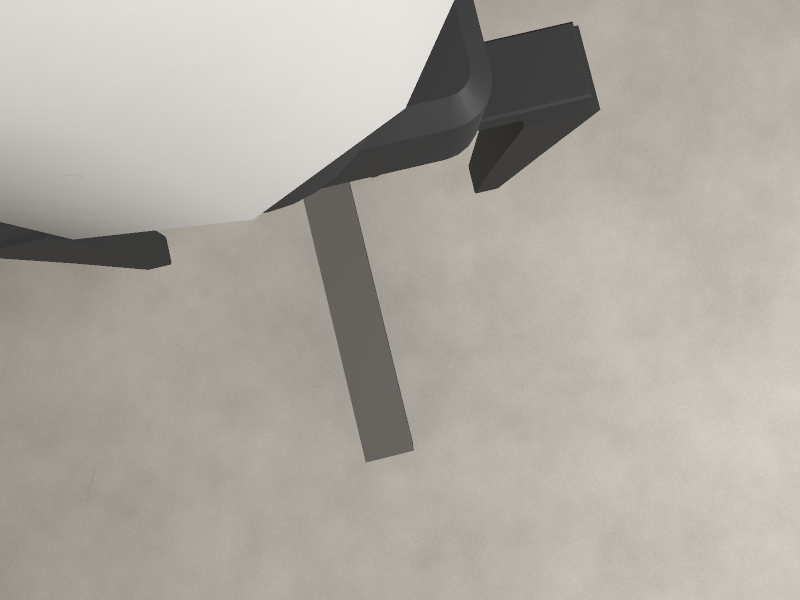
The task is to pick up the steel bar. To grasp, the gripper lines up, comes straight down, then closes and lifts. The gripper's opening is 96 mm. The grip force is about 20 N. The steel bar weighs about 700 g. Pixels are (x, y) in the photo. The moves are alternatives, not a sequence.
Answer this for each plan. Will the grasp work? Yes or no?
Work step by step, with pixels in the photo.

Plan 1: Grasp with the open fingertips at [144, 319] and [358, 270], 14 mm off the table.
Way in: a finger hits the steel bar at [366, 255].
Answer: No

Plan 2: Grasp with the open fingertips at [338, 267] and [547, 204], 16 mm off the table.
Way in: a finger hits the steel bar at [326, 276].
Answer: No
